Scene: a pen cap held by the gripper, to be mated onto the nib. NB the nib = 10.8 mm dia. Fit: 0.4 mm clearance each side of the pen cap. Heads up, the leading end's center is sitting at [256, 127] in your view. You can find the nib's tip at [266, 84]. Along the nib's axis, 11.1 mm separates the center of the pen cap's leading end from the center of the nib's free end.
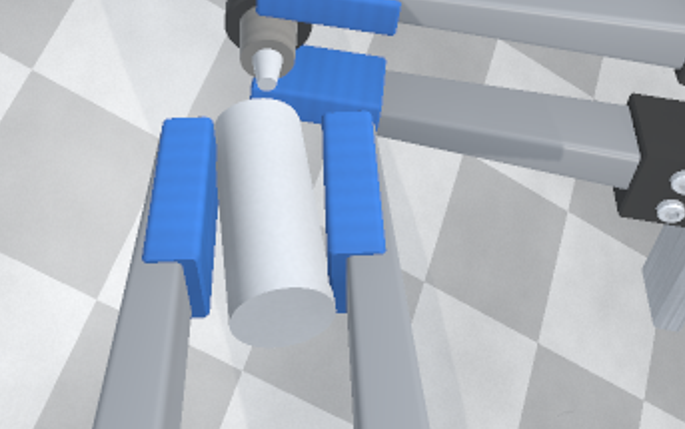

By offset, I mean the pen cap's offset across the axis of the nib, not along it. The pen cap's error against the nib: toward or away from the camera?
Toward
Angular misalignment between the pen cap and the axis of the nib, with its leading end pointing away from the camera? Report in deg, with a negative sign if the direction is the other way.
-1
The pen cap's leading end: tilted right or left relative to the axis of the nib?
Left
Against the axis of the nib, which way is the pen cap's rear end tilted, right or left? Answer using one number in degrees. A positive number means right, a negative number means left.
8
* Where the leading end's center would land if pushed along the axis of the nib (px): [258, 78]
